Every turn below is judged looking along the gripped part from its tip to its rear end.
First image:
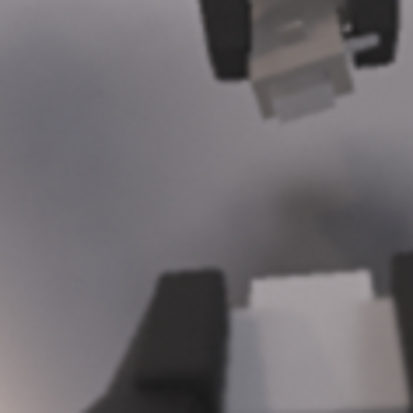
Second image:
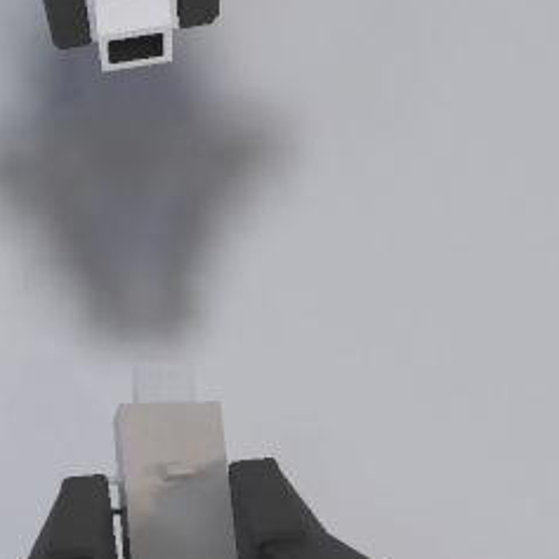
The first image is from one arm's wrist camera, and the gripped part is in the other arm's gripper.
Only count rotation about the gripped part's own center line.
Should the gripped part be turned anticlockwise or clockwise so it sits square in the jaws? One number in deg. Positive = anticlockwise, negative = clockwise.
-13
